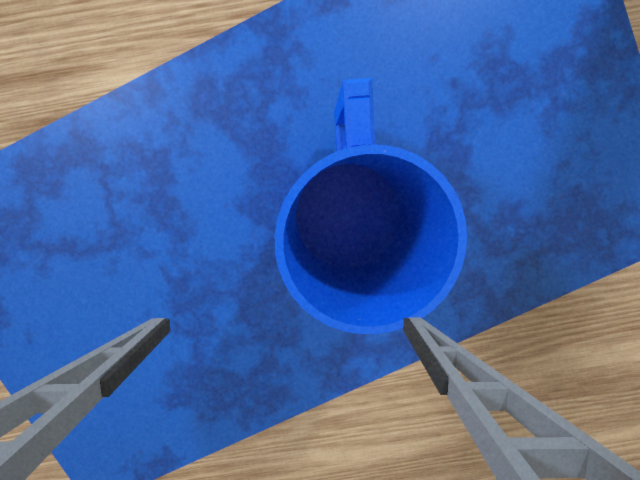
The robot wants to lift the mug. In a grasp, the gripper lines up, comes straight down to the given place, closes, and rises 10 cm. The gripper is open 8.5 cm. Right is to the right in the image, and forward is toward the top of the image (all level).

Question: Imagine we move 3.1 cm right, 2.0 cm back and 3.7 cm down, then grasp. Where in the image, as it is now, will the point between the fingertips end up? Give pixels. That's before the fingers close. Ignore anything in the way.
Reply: (357, 331)

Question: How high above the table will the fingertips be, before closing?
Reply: 8.5 cm

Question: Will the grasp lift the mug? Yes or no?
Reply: No

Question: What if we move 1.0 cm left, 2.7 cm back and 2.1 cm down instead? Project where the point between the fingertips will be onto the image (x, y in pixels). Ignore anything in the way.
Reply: (268, 363)

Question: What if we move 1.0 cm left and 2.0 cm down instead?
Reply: (266, 305)

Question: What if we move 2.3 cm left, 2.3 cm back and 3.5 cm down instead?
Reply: (244, 340)

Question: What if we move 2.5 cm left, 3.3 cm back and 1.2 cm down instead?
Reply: (231, 389)

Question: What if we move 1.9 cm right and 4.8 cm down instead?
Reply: (331, 284)

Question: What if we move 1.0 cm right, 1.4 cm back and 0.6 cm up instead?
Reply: (314, 367)

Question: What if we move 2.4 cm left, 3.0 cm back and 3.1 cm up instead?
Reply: (199, 463)

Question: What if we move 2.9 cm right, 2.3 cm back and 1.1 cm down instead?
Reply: (360, 365)
